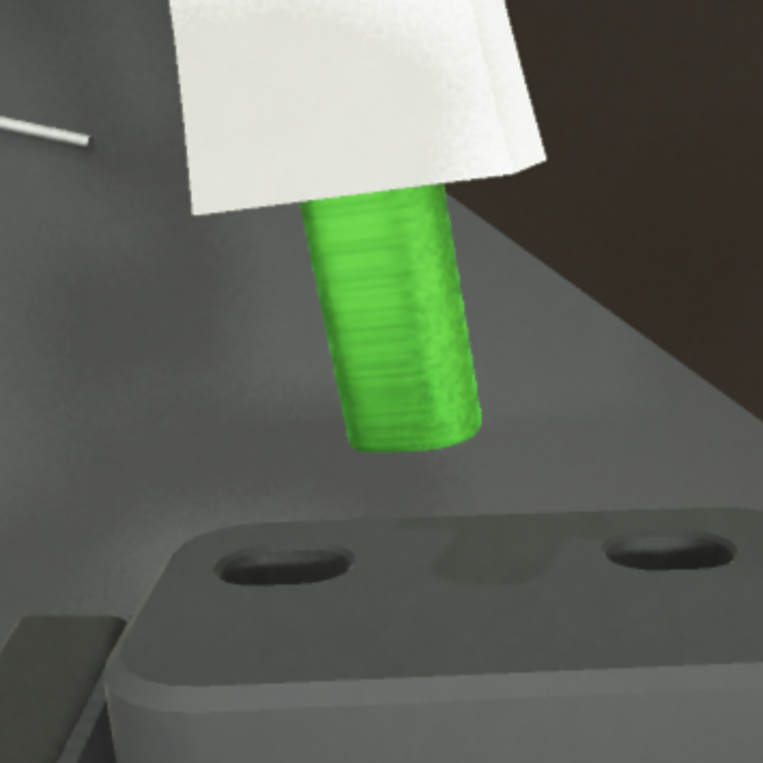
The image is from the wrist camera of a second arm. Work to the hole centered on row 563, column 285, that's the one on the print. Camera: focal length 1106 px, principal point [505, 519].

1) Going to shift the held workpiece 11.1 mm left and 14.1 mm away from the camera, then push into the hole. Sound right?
No. Tilt the held workpiece's tail end 8° right, pivoting on its tip. Turn it 20° counterclockwise, as seen from its tail end. Then make that move, and push it straight in.

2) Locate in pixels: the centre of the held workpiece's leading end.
[415, 436]

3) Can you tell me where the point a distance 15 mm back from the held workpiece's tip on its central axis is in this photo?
[378, 230]

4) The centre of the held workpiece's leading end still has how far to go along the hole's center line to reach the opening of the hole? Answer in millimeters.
15.1 mm

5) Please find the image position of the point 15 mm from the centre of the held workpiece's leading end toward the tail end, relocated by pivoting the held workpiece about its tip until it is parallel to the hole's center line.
[407, 227]

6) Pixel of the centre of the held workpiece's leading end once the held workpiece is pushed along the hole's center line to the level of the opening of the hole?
[423, 621]

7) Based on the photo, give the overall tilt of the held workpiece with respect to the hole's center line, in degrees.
8
